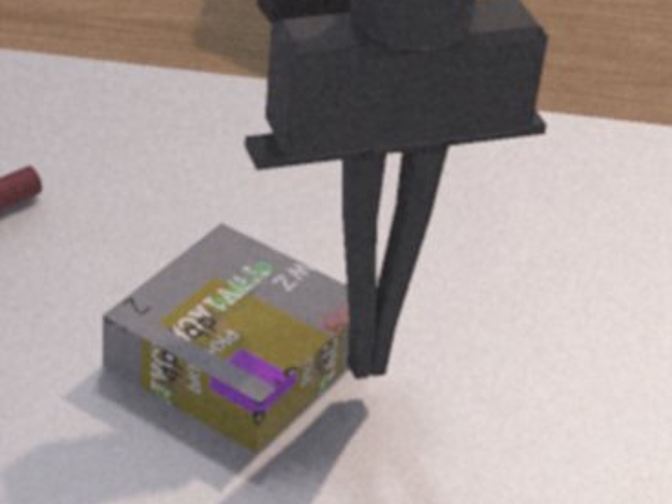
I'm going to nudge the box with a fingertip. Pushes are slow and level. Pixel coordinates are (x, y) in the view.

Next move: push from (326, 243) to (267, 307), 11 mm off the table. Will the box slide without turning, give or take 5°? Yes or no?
Yes
